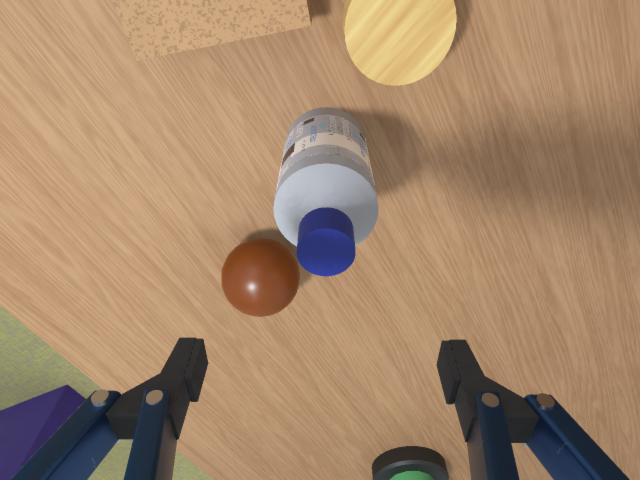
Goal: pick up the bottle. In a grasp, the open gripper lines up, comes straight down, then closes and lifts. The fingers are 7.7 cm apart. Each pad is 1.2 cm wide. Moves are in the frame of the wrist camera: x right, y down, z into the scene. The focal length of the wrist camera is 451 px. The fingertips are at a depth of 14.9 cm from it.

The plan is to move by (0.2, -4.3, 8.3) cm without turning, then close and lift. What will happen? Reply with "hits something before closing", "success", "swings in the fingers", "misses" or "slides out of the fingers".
success
